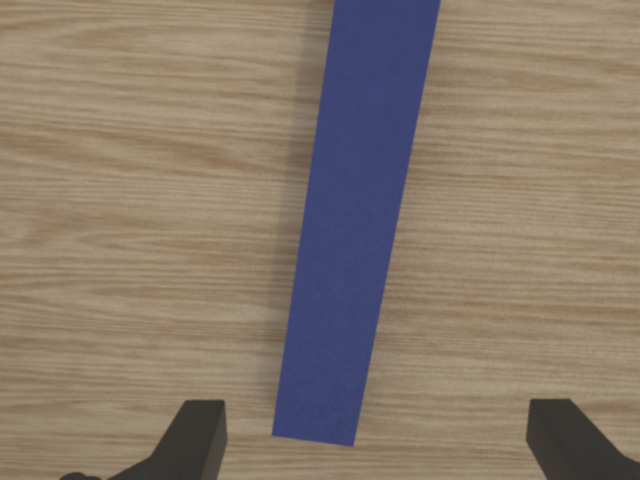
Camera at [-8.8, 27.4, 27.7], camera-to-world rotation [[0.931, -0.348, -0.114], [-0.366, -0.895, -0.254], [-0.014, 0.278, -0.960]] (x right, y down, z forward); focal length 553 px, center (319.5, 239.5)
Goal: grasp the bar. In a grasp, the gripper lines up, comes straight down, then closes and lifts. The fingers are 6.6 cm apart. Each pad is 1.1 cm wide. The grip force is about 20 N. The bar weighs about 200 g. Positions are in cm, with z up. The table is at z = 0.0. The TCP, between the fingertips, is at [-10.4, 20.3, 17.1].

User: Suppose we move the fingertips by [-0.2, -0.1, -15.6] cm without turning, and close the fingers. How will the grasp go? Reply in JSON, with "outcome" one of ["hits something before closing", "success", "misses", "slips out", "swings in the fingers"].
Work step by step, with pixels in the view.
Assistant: Open fingertips: [279, 235] and [414, 234]
Their height above the table: 1.5 cm
Way in: clear.
The fingers overlap it by 0.7 cm from their tips.
Width at the pads: 4.6 cm
Once gripped, the pads press on it about 10° from head-on.
Weight: about 200 g
Center of mass: [345, 236], 0.2 cm horizontally from the middle of where it's gripped
The pads can hold that.
Answer: {"outcome": "success"}

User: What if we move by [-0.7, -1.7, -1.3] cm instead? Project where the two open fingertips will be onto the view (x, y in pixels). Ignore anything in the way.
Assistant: [237, 453] and [500, 453]
